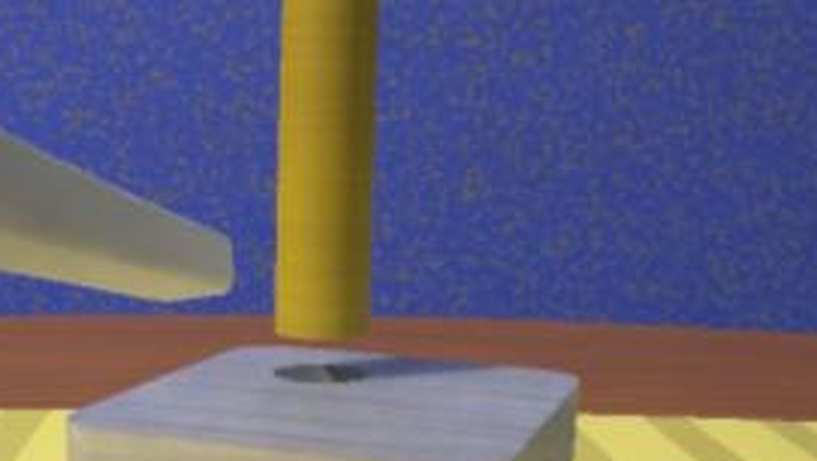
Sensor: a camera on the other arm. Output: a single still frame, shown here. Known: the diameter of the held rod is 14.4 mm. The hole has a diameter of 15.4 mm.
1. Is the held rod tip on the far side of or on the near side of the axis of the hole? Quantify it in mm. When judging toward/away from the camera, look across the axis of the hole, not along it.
Hard to tell from this view: somewhere between 8.0 mm to the near side and 3.0 mm to the far side. I'd look again from closer, or from another side.

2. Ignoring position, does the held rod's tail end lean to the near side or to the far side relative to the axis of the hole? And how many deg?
0 deg

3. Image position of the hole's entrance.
[321, 373]

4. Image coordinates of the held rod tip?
[322, 331]

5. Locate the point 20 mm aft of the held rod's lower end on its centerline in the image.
[325, 203]

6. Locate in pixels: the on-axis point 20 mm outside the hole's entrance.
[324, 245]

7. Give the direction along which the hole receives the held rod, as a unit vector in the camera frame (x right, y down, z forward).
[-0.03, 0.95, 0.32]

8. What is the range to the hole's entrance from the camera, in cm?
19.4 cm

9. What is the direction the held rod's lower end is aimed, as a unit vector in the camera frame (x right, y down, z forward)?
[-0.03, 0.95, 0.32]

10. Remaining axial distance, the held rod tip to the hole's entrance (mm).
6.6 mm

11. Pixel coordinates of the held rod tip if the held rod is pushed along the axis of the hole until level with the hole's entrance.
[321, 373]

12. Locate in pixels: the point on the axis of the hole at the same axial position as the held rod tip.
[322, 331]

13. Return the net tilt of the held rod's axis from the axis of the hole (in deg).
0
